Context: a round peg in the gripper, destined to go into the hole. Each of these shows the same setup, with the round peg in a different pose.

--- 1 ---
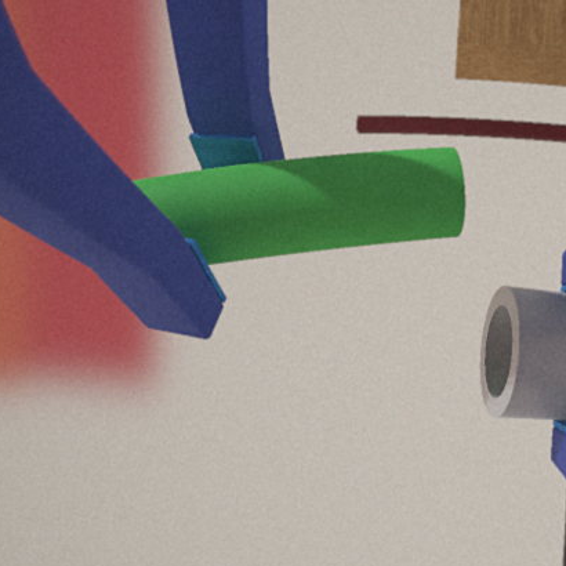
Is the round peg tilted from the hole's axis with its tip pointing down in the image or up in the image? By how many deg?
up, 12°
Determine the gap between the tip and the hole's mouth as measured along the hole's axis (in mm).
13 mm

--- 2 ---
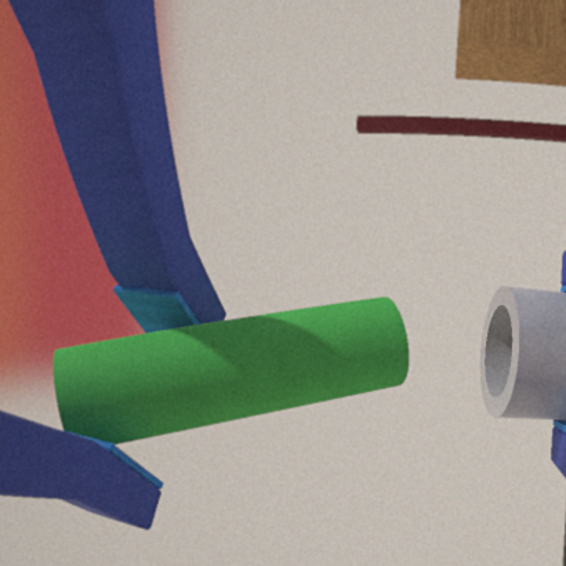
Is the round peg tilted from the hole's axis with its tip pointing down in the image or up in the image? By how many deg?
up, 13°
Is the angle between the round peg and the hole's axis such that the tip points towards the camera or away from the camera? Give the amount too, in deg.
away, 16°
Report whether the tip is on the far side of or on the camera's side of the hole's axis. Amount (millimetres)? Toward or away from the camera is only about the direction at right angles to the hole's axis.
far side, 7 mm
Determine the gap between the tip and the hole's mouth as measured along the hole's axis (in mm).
24 mm

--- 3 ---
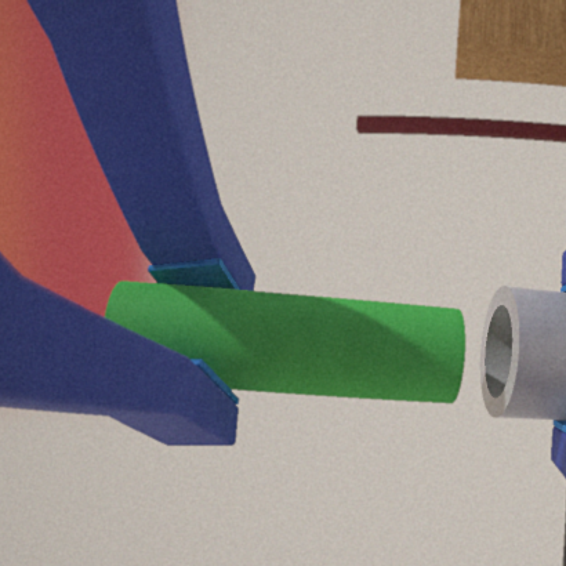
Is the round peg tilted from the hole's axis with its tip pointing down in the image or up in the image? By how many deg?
0°
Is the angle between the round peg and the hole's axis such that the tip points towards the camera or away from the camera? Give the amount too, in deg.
0°
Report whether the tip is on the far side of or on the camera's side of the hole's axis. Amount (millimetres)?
camera's side, 3 mm
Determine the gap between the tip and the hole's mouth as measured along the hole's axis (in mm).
11 mm

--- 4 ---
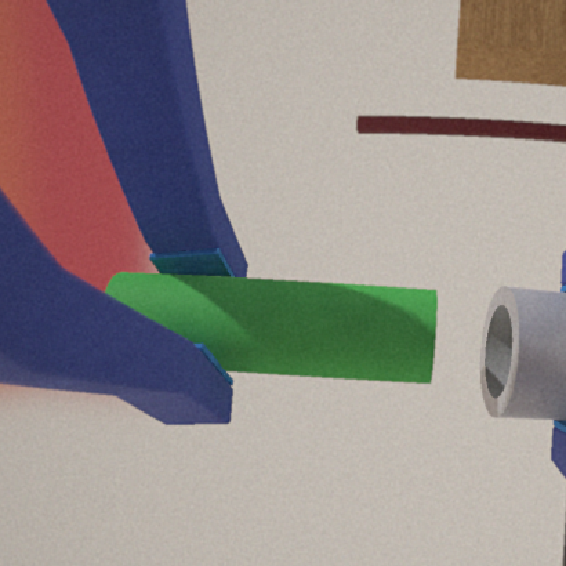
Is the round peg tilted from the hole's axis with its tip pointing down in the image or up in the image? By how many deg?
up, 1°
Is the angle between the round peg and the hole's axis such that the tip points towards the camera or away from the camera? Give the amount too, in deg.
towards, 7°
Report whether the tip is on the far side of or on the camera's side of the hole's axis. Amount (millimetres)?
camera's side, 1 mm
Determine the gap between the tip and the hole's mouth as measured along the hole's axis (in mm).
15 mm

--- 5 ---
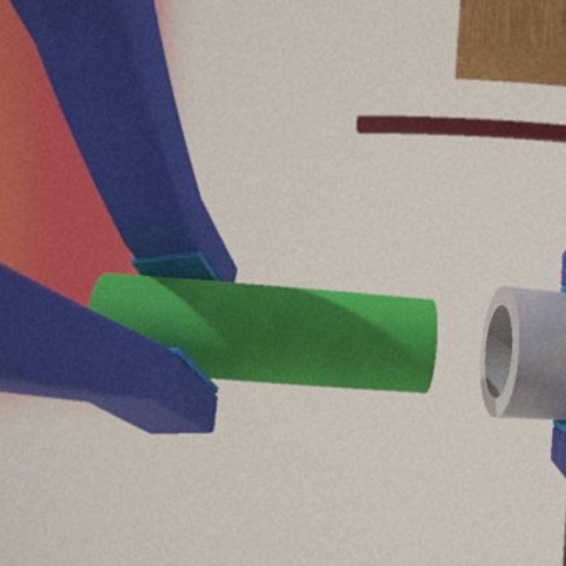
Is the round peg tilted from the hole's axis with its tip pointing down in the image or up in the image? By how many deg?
0°
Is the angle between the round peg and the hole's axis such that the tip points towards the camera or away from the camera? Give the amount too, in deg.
0°
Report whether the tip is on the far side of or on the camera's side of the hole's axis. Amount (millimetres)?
0 mm
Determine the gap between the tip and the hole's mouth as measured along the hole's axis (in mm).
16 mm

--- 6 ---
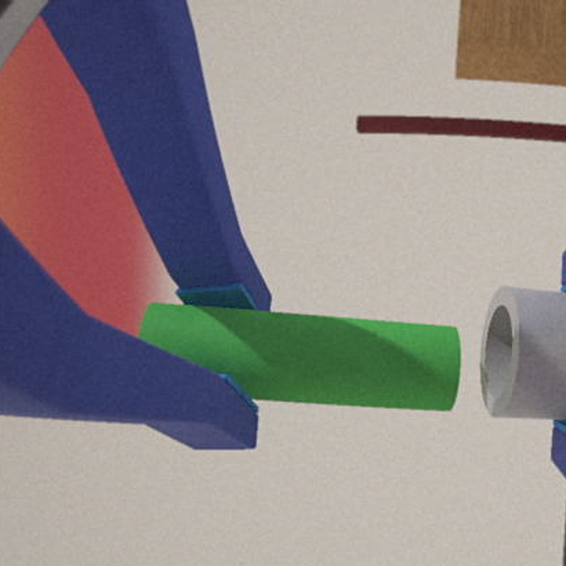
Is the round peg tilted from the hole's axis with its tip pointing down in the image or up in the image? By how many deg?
0°
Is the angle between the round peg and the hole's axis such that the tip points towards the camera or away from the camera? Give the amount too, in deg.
0°
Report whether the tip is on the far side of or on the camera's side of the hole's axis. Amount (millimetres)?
far side, 12 mm
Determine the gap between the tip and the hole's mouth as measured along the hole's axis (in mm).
8 mm

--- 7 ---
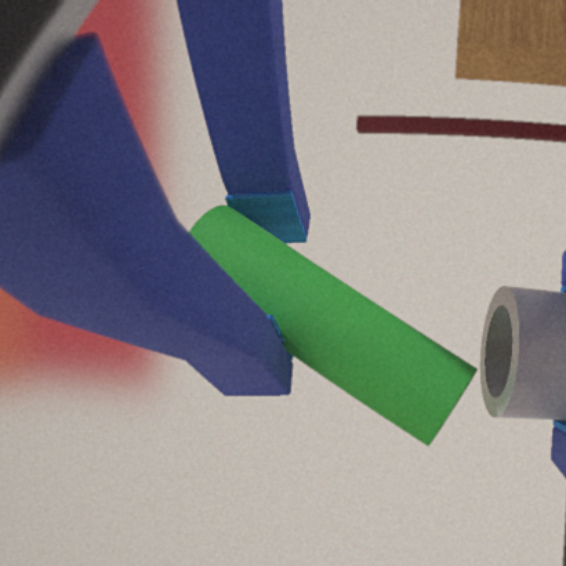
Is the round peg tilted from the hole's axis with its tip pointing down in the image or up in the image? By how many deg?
down, 29°
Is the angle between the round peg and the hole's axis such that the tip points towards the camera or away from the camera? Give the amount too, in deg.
towards, 16°
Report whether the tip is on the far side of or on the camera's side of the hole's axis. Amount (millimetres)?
far side, 1 mm
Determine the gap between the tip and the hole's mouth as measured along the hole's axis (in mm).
9 mm

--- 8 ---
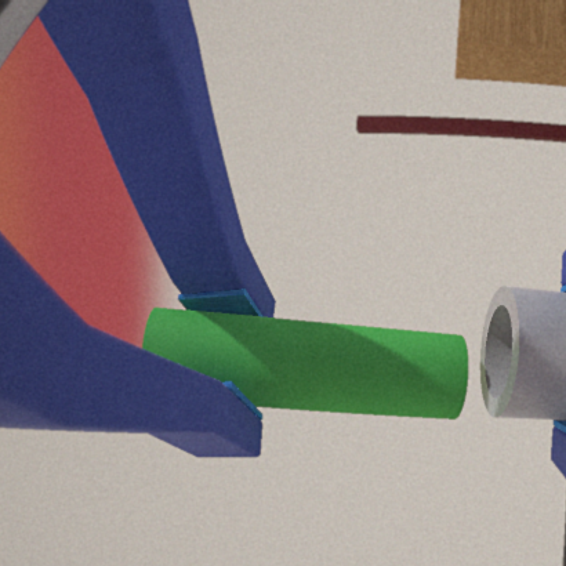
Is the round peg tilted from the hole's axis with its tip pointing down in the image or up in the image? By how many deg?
down, 1°
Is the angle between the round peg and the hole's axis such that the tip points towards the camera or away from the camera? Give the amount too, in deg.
away, 2°
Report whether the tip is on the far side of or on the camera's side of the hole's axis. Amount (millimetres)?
far side, 12 mm
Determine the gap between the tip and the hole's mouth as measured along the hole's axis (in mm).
6 mm
